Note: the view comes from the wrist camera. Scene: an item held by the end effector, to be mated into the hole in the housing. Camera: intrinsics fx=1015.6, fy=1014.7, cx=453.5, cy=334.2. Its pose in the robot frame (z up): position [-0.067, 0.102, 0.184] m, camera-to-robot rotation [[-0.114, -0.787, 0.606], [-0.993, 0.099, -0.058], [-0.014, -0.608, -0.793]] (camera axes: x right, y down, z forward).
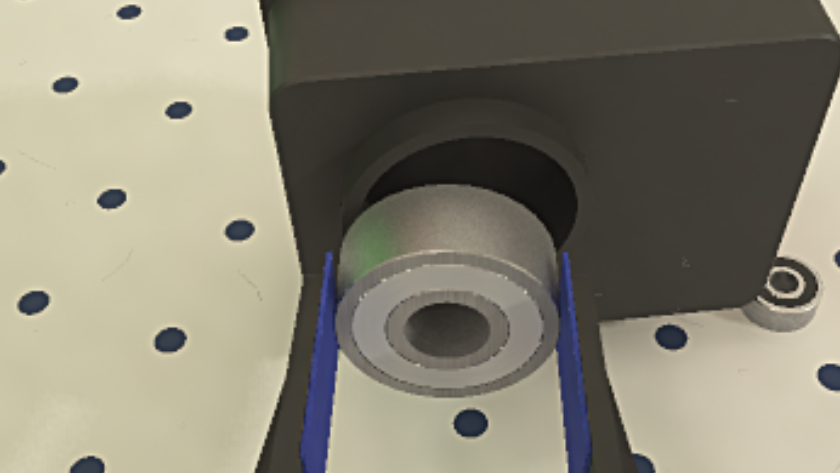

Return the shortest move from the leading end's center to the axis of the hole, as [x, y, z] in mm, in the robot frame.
[0.0, -4.2, 6.5]
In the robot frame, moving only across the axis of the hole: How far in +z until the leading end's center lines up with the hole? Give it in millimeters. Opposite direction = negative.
6
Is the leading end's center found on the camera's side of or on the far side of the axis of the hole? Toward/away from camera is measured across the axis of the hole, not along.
Far side
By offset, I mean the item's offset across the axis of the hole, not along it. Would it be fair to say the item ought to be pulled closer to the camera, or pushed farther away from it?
pulled
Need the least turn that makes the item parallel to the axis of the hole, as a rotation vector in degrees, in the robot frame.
[0, -3, 7]
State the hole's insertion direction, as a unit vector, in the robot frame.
[1.00, 0.00, 0.00]
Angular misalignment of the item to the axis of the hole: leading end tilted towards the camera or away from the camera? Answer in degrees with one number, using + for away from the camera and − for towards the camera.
3.2
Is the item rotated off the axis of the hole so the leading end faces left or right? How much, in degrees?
6.5 degrees right
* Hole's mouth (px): (468, 221)
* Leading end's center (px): (448, 265)
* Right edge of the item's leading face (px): (555, 257)
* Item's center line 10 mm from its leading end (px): (447, 308)
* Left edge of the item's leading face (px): (342, 273)
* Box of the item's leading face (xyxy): [340, 185, 555, 334]
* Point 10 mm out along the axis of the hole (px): (475, 264)
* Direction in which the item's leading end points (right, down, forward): [0.00, -0.77, 0.64]
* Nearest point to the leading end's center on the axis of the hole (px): (471, 238)
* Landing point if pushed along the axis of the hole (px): (445, 248)
